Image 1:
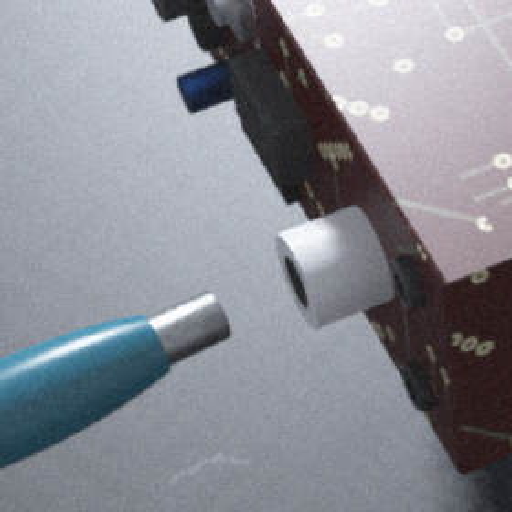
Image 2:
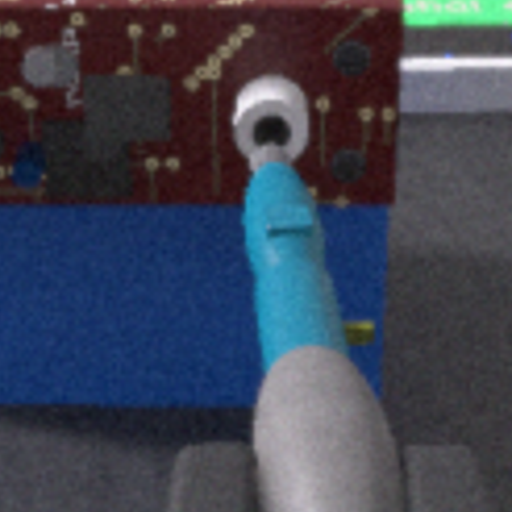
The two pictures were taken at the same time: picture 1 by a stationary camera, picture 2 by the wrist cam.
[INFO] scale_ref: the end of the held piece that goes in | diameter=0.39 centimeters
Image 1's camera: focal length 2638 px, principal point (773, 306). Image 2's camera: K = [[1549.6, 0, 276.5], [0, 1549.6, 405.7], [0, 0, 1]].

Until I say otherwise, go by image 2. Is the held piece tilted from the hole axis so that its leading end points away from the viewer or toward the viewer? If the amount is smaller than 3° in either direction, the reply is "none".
none

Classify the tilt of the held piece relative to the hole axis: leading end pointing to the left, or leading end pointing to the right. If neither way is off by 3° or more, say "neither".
left
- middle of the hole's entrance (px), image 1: (296, 282)
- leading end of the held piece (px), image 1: (219, 313)
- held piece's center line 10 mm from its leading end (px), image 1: (95, 371)
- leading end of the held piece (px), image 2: (270, 160)
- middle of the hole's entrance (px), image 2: (271, 133)
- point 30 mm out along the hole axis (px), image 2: (271, 272)
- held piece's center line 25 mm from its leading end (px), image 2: (292, 281)
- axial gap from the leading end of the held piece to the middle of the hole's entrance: 6.2 mm
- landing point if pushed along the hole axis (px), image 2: (270, 135)
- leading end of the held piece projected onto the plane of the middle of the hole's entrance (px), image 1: (296, 283)
